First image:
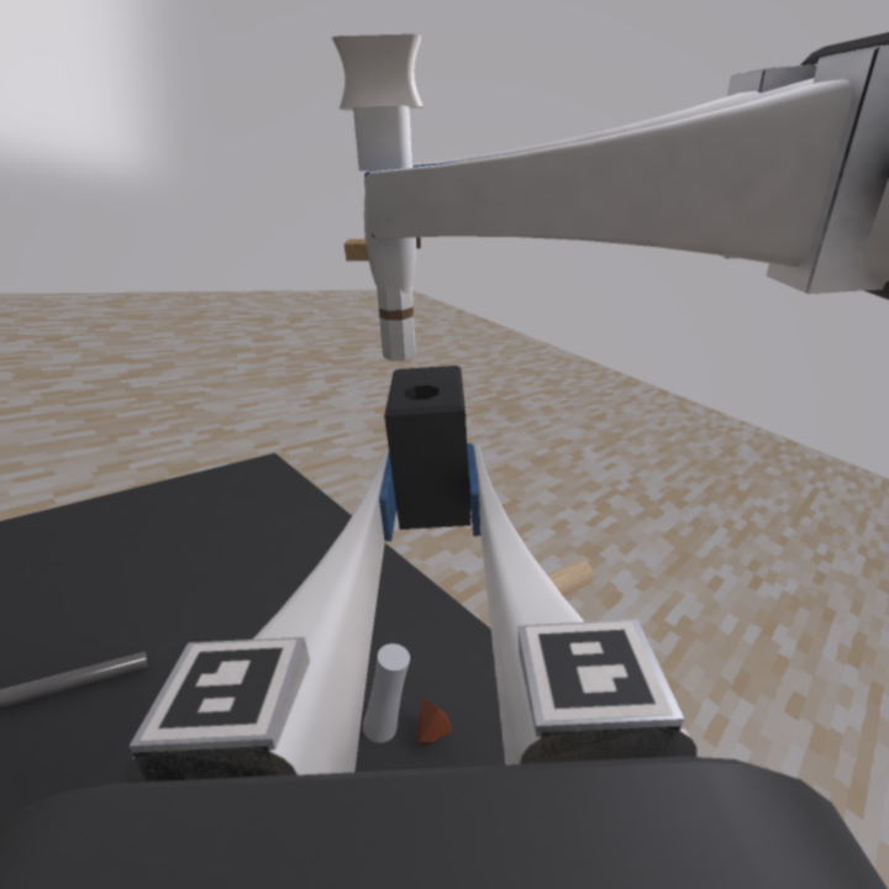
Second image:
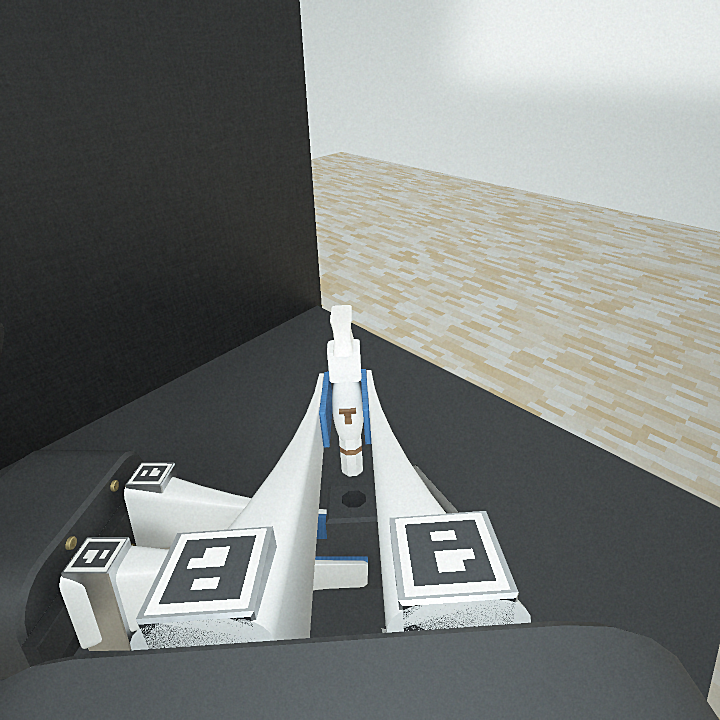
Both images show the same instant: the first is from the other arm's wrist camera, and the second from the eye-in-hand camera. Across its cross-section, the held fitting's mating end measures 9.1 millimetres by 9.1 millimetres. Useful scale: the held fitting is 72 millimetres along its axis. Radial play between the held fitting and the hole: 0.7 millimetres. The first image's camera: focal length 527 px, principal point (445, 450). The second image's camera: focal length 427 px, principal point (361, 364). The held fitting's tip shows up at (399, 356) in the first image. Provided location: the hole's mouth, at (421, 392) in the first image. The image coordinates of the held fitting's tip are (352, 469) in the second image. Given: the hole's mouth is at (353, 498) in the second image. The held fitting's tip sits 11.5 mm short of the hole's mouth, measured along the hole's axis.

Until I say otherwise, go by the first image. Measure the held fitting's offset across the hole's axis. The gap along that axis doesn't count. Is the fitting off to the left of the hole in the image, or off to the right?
It's off to the left.

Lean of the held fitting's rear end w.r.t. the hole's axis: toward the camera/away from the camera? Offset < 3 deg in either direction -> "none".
none

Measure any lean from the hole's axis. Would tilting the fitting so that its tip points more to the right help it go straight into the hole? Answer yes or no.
yes

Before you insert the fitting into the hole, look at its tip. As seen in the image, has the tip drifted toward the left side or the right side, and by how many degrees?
The left side, 2 degrees

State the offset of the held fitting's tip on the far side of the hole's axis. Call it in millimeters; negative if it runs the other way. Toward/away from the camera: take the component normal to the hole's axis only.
+1
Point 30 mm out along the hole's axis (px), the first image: (411, 288)
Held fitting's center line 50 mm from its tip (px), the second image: (345, 367)
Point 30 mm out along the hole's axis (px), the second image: (349, 440)
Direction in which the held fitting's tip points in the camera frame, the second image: [0.05, 0.90, 0.44]
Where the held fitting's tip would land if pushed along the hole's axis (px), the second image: (353, 490)
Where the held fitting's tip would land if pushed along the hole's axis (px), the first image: (403, 393)

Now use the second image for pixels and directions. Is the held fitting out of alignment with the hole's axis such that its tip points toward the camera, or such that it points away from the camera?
Away

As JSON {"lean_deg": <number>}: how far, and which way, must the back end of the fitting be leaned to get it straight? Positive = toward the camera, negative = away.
{"lean_deg": -2}
